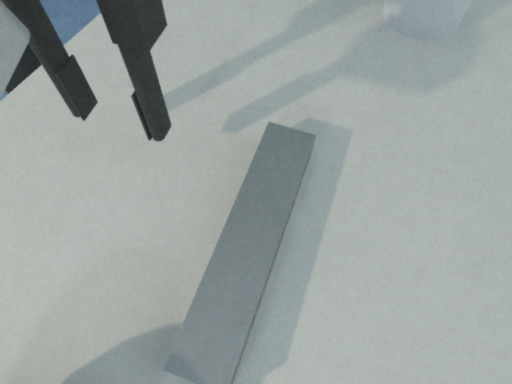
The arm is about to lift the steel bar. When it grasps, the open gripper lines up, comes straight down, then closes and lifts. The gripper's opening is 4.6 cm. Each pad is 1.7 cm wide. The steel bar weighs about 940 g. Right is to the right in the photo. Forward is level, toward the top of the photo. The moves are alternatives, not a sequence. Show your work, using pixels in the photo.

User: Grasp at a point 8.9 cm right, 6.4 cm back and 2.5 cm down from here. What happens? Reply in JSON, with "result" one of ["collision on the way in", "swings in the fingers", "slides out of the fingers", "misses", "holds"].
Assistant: Open fingertips: (223, 215) and (291, 237)
Their height above the table: 0.6 cm
Way in: clear.
The fingers overlap it by 1.6 cm from their tips.
Width at the pads: 3.3 cm
Once gripped, the pads press on it head-on.
Weight: about 940 g
Center of mass: (251, 241), 1.3 cm horizontally from the middle of where it's gripped
The pads can hold that.
Answer: {"result": "holds"}

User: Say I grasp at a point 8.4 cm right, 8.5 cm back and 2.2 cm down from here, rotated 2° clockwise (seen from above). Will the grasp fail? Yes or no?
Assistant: Open fingertips: (214, 243) and (285, 269)
Their height above the table: 0.8 cm
Way in: clear.
The fingers overlap it by 1.3 cm from their tips.
Width at the pads: 3.4 cm
Once gripped, the pads press on it head-on.
Weight: about 940 g
Center of mass: (251, 241), 0.8 cm horizontally from the middle of where it's gripped
The pads can hold that.
Answer: No

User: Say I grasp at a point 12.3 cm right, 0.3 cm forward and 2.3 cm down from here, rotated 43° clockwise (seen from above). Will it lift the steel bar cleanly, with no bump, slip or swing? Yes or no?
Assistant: Open fingertips: (287, 116) and (321, 162)
Their height above the table: 0.7 cm
Way in: clear.
The fingers overlap it by 1.4 cm from their tips.
They meet a corner or a slope.
That's too steep for friction to hold.
Answer: No

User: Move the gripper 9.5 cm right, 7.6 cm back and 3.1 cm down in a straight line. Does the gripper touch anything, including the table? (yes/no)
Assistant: Path of the gripper's tip: (122, 120) to (266, 246)
Height above the table: 3.0 cm to 0.0 cm
After 6.1 cm, a finger hits the steel bar at (236, 197).
Answer: yes

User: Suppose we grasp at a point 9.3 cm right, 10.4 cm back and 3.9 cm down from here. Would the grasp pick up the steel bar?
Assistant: Open fingertips: (228, 282) and (299, 307)
Their height above the table: -0.8 cm
Way in: a finger hits the steel bar at (218, 281).
Answer: No.
